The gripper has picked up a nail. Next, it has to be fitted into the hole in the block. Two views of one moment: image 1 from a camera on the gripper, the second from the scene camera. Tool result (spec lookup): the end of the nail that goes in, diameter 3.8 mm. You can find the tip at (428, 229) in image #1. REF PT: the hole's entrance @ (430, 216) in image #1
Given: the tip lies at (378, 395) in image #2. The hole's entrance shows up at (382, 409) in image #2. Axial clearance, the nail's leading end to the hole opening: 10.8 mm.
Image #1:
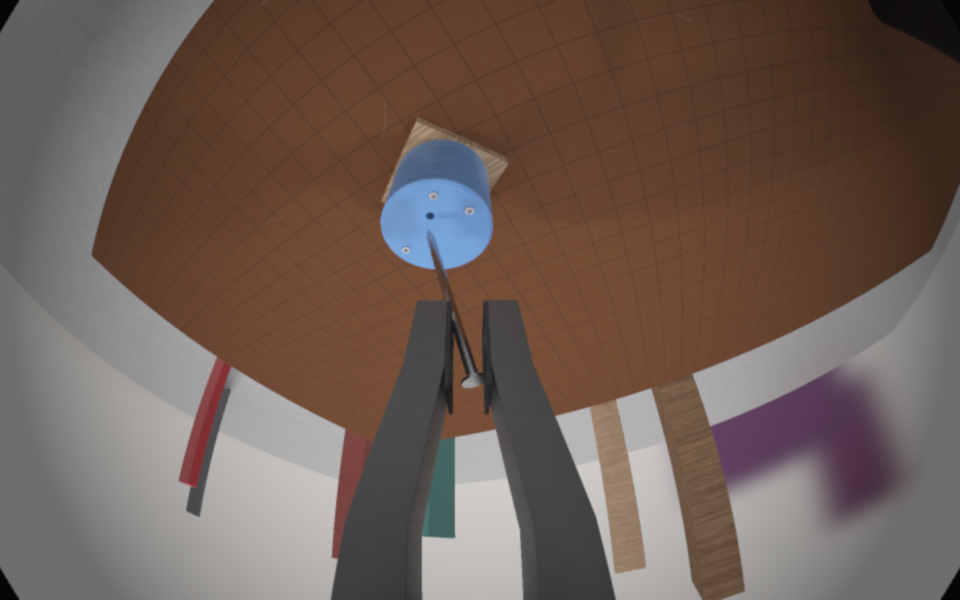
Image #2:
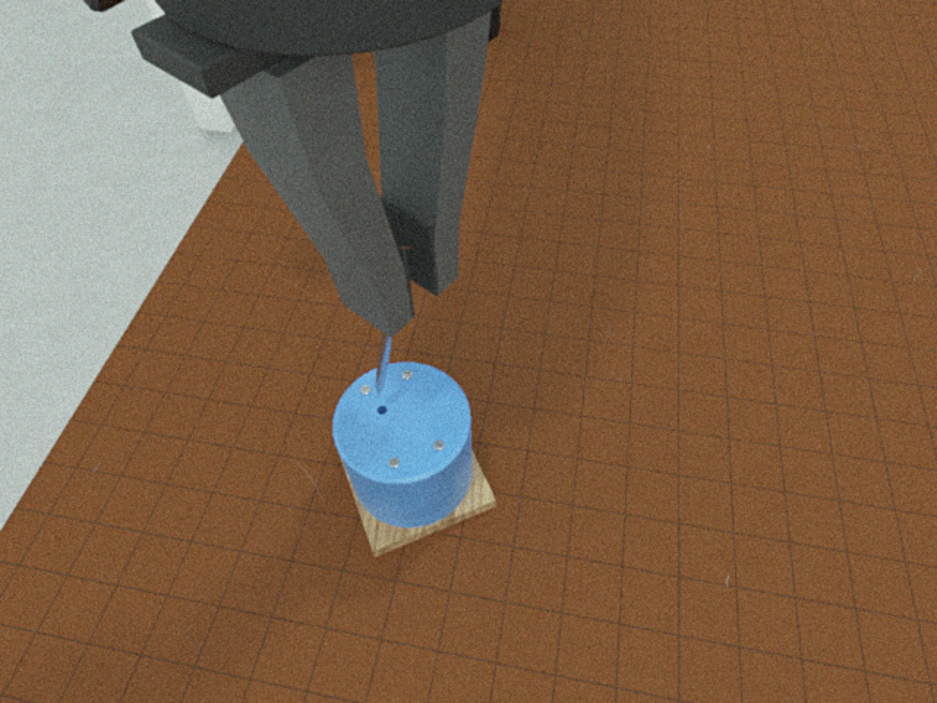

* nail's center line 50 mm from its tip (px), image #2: (392, 296)
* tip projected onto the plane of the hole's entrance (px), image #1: (430, 215)
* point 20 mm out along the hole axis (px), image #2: (374, 382)
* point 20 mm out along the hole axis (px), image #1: (426, 243)
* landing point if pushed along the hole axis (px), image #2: (382, 409)
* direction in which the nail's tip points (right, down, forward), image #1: [-0.29, -0.76, 0.58]
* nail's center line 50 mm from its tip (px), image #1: (455, 322)
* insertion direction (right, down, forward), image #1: [-0.03, -0.75, 0.66]
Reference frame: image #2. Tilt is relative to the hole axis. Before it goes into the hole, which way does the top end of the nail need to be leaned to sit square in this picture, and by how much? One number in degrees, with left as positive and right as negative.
14°
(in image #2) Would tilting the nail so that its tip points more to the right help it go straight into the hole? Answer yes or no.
yes
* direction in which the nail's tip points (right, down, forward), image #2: [-0.19, 0.70, 0.69]
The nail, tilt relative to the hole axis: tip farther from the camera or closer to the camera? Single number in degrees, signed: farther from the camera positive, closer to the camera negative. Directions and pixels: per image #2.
-6
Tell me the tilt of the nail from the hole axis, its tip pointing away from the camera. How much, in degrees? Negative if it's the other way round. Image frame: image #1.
0
